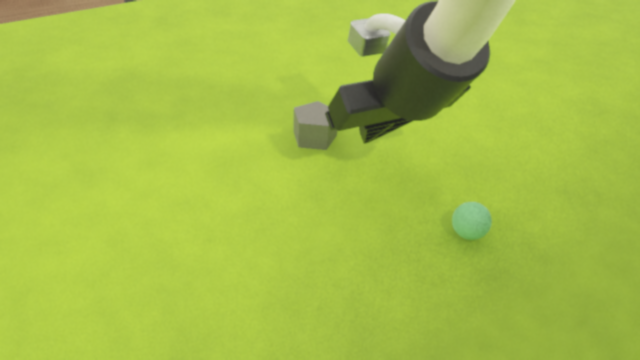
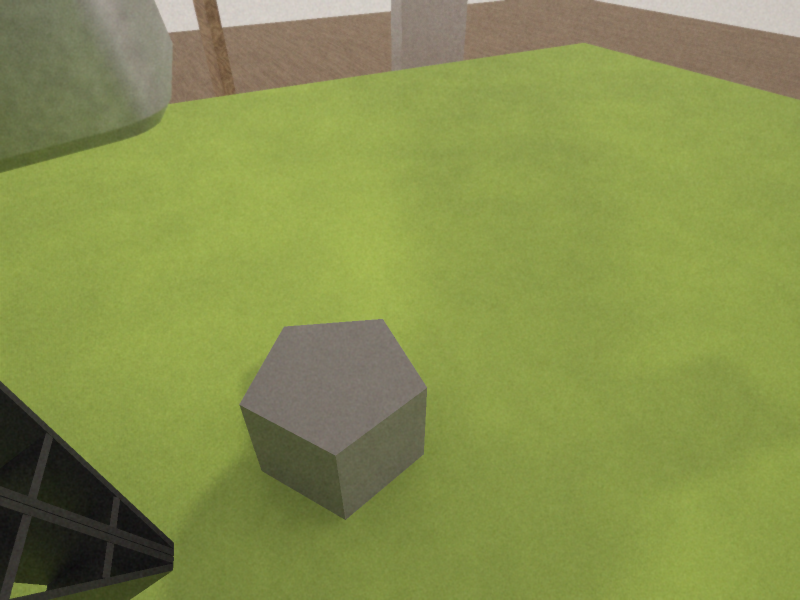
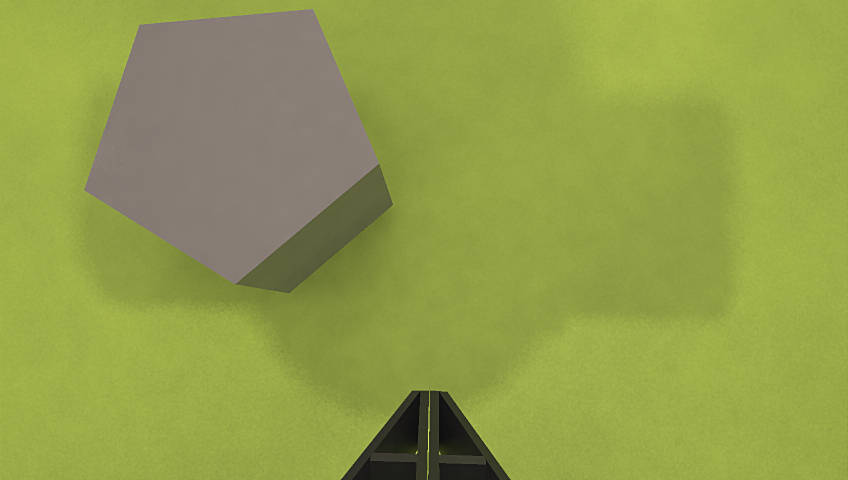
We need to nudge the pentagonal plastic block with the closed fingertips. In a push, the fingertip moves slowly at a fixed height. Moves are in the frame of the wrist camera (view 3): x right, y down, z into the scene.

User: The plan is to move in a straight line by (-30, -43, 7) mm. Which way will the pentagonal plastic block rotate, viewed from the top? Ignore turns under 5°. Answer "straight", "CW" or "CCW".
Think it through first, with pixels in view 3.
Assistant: The push goes from (429, 419) to (277, 190).
In view 3, it goes mostly up.
The center of mass is at (260, 159). Projected to the push's height, it's at (248, 148).
The push's line passes through the center of mass.
Pushing up, through the center of mass, slides it with almost no turn.
Answer: straight
